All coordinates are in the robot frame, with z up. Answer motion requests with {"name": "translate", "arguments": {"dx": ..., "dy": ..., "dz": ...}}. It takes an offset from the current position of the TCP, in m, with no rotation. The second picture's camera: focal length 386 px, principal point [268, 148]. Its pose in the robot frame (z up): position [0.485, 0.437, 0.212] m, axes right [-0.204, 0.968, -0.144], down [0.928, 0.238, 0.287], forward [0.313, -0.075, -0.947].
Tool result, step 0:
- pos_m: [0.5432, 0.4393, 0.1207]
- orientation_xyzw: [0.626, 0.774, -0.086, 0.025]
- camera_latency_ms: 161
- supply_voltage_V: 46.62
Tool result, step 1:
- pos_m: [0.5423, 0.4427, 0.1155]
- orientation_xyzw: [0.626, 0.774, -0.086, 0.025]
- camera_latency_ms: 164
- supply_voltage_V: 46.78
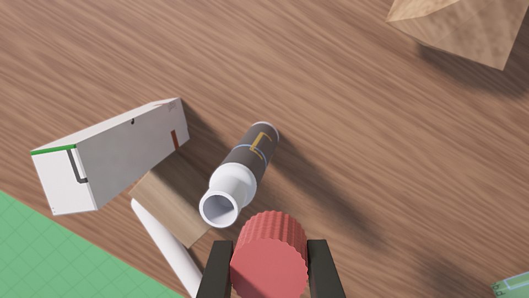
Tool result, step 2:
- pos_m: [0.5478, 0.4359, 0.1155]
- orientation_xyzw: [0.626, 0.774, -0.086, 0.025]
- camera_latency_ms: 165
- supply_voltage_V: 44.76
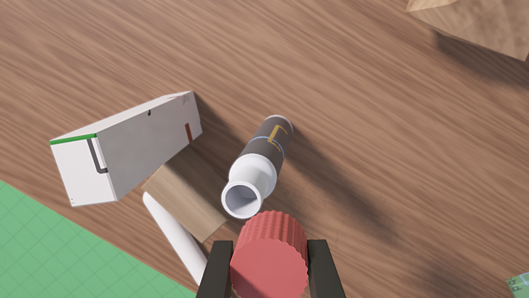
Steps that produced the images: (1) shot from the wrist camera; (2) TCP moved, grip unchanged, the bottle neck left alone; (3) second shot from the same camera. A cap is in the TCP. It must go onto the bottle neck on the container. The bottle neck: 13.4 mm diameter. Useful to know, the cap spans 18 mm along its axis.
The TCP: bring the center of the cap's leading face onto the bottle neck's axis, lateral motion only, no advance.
{"name": "translate", "arguments": {"dx": -0.0057, "dy": -0.0134, "dz": 0.0000}}
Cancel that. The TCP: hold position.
{"name": "translate", "arguments": {"dx": 0.0000, "dy": 0.0000, "dz": 0.0000}}
